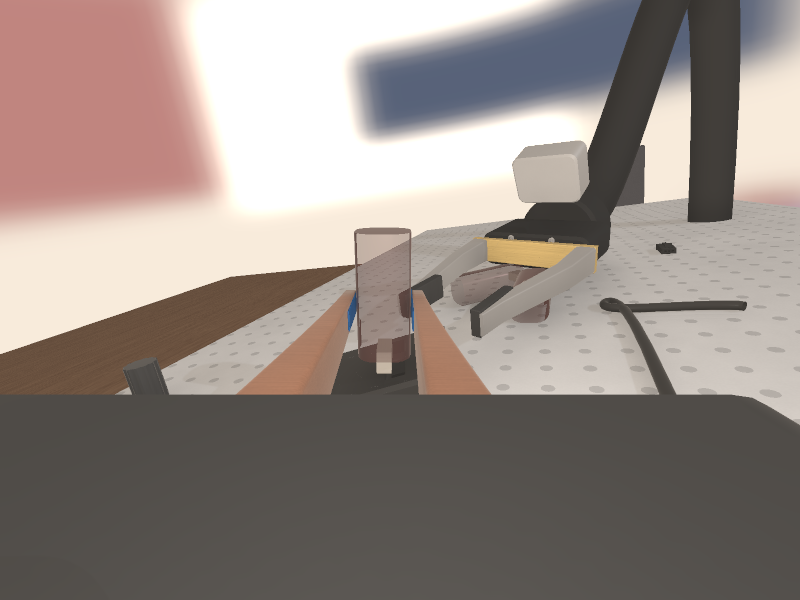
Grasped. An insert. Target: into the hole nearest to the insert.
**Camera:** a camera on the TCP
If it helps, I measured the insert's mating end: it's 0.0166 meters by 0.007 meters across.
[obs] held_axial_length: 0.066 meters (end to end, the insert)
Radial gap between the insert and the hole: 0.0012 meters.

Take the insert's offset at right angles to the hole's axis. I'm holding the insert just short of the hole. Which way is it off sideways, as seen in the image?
Left.

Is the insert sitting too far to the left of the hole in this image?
Yes

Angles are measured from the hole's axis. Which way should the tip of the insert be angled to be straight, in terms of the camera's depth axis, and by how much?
Toward the camera, 5°

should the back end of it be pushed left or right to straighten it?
left

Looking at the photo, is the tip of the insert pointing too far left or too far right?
It's pointing too far left.
